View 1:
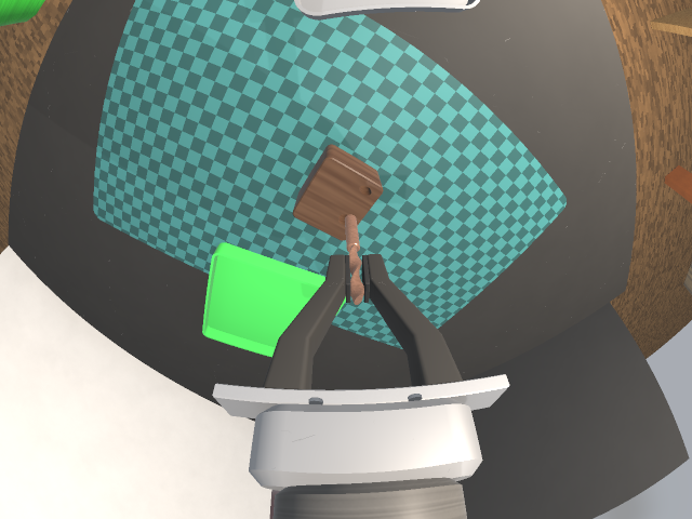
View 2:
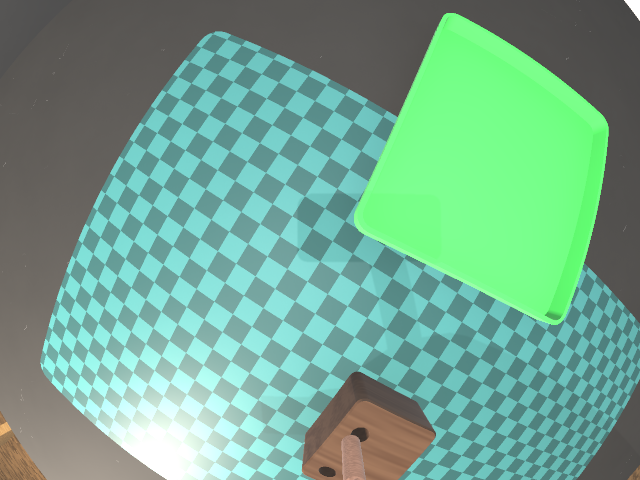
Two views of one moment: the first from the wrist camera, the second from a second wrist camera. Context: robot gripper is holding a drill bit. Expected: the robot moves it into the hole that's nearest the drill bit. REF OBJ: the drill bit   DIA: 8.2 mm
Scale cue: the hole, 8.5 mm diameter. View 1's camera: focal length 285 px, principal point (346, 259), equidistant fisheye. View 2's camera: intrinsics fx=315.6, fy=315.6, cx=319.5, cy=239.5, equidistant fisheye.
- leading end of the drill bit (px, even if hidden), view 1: (350, 218)
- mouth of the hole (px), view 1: (344, 219)
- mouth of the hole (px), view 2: (360, 434)
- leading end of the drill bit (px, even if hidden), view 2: (350, 441)
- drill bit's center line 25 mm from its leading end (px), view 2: (353, 473)
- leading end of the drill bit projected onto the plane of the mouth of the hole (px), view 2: (350, 438)
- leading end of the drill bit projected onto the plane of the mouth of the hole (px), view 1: (350, 217)
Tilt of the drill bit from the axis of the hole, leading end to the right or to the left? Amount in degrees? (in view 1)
left, 2 degrees
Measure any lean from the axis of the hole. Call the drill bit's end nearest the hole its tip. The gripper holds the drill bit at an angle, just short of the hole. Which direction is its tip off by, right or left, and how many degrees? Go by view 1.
Left, 2 degrees
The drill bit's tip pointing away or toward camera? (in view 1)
toward
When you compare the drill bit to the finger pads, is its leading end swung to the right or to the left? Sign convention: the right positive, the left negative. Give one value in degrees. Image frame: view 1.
-2
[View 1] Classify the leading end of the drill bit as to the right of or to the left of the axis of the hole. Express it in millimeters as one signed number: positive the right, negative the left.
4.4
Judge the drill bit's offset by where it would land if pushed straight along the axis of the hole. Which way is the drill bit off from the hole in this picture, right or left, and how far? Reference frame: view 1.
Right, 4.4 mm
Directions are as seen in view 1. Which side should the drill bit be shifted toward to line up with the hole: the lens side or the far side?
the far side
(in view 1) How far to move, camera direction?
1.8 mm away from the camera.
